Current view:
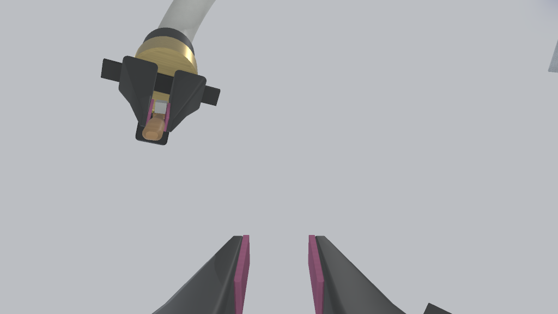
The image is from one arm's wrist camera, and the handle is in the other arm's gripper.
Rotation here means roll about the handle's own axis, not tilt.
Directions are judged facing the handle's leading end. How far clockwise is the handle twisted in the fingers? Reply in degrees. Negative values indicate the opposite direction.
-7
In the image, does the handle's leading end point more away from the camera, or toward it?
Toward
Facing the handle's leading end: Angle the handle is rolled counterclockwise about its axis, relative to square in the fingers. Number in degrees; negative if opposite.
7
